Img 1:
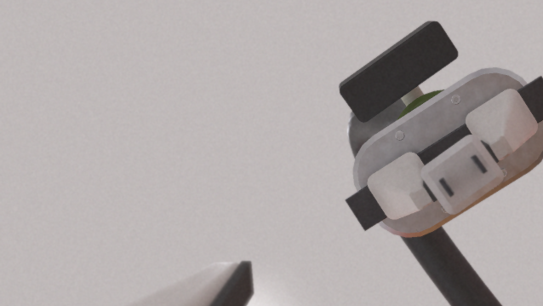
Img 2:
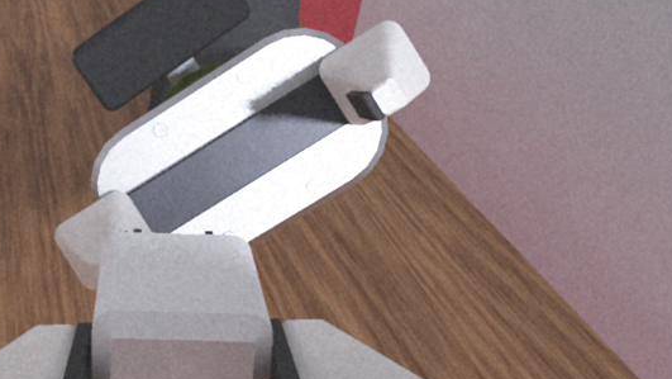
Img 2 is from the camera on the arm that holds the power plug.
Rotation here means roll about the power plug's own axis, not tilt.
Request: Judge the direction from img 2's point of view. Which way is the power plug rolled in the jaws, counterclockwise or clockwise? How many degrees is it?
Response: Clockwise, 3 deg
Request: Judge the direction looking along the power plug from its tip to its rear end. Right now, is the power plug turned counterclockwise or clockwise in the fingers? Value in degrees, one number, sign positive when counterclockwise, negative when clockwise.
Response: +3
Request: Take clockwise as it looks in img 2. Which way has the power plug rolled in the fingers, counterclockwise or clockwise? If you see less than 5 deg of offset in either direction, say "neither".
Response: neither
